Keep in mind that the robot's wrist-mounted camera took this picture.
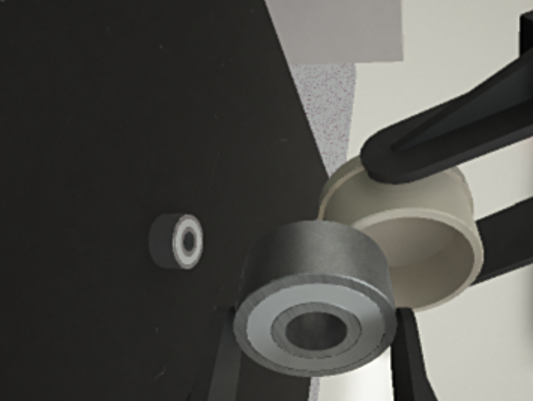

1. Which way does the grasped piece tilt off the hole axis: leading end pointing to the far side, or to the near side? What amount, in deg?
6 deg to the far side

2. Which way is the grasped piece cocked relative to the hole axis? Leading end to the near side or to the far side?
Far side

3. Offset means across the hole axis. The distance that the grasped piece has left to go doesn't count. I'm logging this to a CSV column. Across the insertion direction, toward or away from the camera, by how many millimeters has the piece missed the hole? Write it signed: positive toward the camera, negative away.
2

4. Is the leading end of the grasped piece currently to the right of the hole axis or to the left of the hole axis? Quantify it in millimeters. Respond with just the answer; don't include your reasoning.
23 mm left

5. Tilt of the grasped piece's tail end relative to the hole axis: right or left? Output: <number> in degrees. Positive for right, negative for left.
2

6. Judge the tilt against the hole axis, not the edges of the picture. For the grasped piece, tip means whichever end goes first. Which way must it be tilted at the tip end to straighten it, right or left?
right
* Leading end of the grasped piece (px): (316, 278)
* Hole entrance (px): (402, 269)
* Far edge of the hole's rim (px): (399, 310)
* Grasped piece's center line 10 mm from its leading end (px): (316, 307)
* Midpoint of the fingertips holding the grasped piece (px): (316, 316)
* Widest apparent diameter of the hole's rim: 144 px
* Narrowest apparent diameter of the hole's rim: 92 px
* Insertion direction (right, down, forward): [-0.04, -0.74, 0.68]
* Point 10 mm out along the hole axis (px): (406, 300)
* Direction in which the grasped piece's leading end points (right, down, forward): [-0.07, -0.66, 0.74]
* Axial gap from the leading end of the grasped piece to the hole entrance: 3 mm
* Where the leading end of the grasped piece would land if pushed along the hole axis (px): (317, 269)
